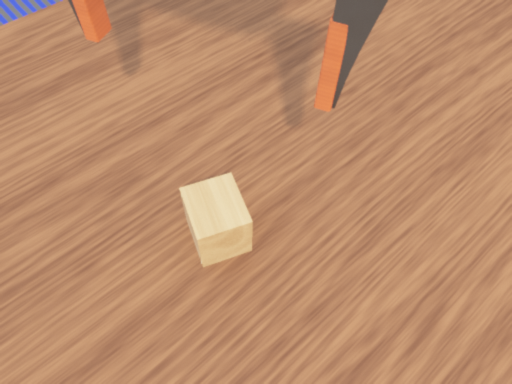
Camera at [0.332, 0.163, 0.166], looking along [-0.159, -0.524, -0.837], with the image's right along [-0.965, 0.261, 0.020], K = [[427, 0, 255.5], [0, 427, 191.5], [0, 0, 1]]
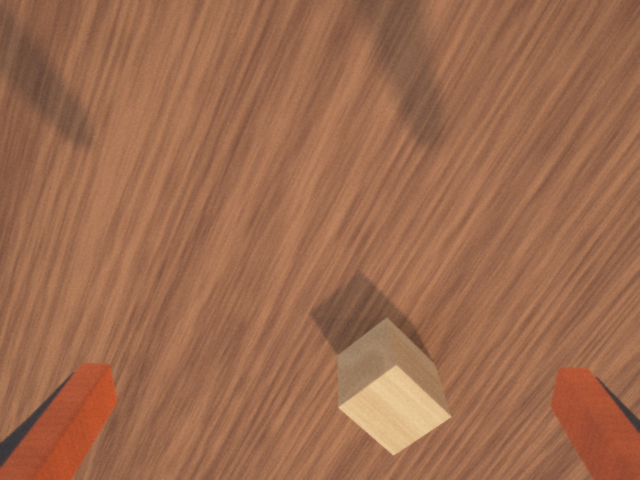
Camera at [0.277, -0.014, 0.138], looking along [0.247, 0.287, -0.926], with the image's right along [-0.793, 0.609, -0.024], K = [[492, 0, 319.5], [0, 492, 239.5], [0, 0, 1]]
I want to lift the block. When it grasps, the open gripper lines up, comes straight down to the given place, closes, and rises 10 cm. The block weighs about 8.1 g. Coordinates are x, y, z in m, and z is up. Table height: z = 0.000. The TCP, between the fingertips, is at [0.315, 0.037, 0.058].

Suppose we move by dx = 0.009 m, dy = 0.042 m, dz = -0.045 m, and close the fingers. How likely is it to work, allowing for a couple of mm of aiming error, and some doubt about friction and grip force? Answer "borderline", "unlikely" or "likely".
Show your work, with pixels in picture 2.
Open fingertips: [250, 391] and [528, 393]
Their height above the table: 0.013 m
Way in: clear.
The fingers overlap it by 0.012 m from their tips.
Width at the pads: 0.032 m
Once gripped, the pads press on it about 10° from head-on.
Weight: about 8.1 g
Center of mass: [390, 383], 0.003 m horizontally from the middle of where it's gripped
The pads can hold that.
Answer: likely

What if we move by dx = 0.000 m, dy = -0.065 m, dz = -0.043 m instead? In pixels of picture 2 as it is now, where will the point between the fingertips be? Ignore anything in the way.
[170, 93]

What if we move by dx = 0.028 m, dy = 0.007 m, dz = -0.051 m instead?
[273, 337]

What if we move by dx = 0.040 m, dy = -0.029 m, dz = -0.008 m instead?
[103, 364]

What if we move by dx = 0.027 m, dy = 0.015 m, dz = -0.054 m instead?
[291, 347]

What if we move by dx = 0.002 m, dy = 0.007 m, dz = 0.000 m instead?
[343, 412]

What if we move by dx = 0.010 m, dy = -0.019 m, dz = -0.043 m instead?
[261, 255]

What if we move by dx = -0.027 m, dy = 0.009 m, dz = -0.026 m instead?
[444, 283]
